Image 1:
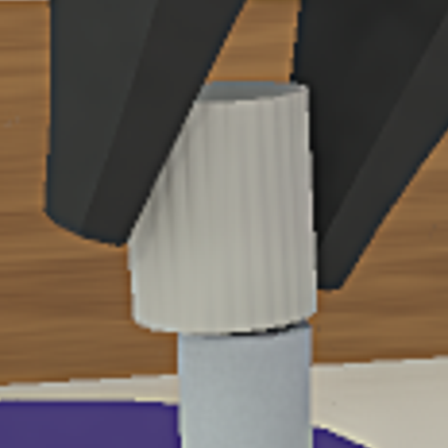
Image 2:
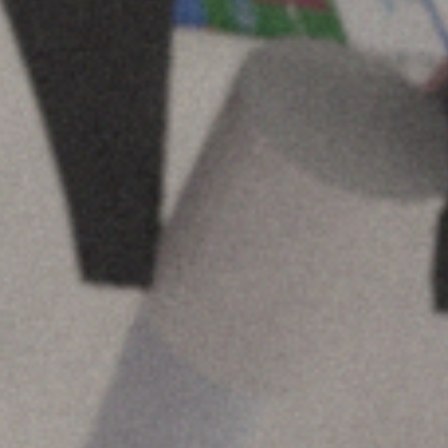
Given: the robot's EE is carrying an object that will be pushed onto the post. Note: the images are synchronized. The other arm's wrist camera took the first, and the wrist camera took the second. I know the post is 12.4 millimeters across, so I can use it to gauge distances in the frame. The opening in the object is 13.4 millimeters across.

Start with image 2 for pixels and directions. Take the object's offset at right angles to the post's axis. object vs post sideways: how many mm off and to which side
2 mm, right
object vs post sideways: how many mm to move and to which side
2 mm, left
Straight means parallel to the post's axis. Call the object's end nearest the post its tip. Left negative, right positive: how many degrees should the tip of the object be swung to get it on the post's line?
3°
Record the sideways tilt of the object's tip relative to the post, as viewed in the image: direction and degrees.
Left, 3°
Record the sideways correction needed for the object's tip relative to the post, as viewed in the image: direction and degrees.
Right, 3°
